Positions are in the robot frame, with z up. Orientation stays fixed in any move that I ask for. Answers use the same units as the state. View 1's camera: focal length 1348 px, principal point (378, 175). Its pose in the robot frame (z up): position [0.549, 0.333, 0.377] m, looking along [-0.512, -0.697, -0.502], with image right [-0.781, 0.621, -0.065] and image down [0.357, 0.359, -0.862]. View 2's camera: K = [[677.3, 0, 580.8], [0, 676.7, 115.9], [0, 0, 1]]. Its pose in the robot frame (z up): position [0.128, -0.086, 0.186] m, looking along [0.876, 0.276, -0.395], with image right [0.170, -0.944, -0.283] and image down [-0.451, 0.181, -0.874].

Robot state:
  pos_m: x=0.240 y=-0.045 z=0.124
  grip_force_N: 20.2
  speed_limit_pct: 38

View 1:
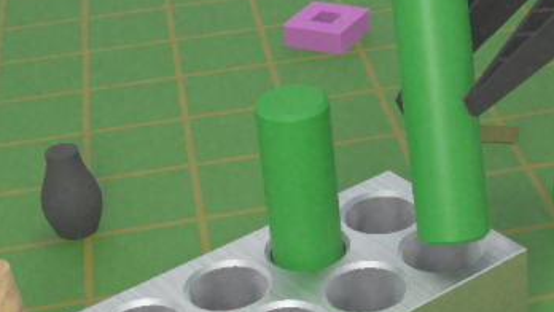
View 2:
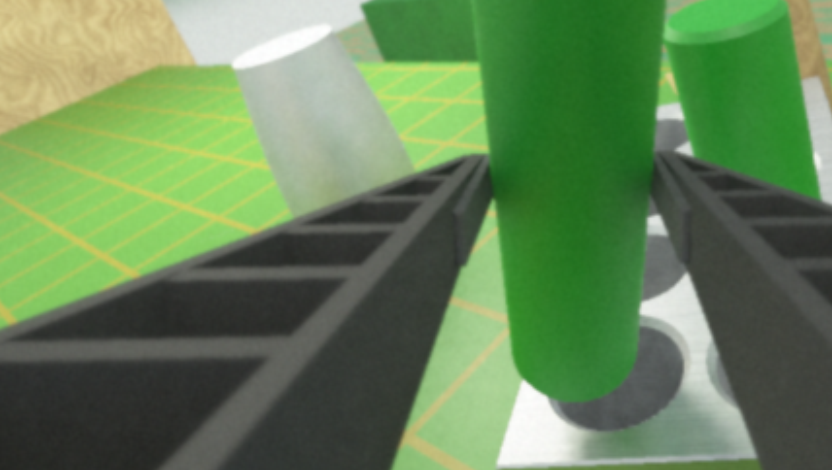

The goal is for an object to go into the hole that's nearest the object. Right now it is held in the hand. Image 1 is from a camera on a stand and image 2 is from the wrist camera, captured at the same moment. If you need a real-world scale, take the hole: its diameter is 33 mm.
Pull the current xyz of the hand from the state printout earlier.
x=0.240 y=-0.045 z=0.124

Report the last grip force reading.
20.2 N

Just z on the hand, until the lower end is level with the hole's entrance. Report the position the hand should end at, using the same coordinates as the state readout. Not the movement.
x=0.240 y=-0.045 z=0.116
